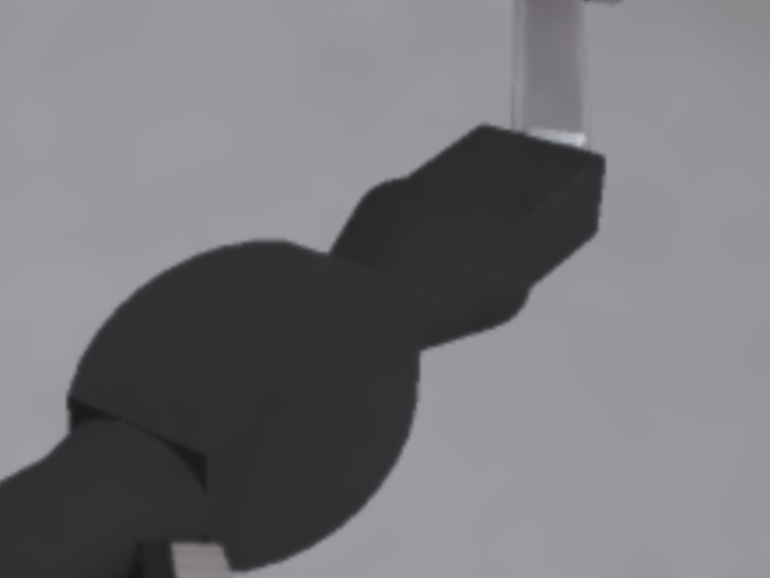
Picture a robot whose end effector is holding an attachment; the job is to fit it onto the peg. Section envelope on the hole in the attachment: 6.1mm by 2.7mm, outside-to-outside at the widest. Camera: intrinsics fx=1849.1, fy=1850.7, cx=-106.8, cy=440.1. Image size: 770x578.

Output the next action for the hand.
Tilt the attachment's back end 29 degrees to the right and 9 degrees away from the viewer, pivoting on its leading end. Roll it 10 degrees clockwise, as seen from its back end. Shift the attachment 1 mm to the right and 2 mm away from the viewer. Then guide it straight on.
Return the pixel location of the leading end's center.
(539, 178)
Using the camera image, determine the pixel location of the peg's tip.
(551, 148)
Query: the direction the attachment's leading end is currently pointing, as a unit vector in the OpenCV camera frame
[0.70, -0.47, 0.54]
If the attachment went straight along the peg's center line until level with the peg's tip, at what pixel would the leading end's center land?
(538, 129)
